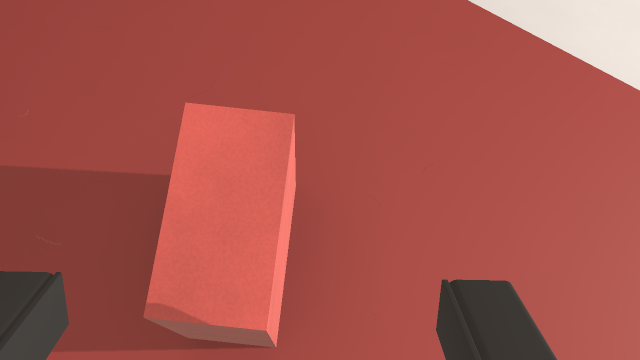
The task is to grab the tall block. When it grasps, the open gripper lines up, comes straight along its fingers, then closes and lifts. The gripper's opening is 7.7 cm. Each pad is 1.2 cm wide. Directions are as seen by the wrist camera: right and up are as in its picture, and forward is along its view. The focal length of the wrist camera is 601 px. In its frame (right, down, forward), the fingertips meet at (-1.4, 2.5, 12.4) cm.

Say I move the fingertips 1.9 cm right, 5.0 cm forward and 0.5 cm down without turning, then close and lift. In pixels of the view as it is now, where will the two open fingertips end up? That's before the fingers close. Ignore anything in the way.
(205, 282) and (470, 287)

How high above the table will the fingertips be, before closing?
3.9 cm

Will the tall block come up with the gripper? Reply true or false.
false

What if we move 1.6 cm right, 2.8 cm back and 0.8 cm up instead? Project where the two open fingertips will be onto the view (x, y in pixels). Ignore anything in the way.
(93, 283) and (574, 292)

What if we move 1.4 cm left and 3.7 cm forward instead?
(71, 270) and (358, 276)

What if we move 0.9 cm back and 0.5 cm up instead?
(45, 282) and (447, 289)

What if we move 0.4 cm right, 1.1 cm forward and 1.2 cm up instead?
(106, 233) and (448, 240)
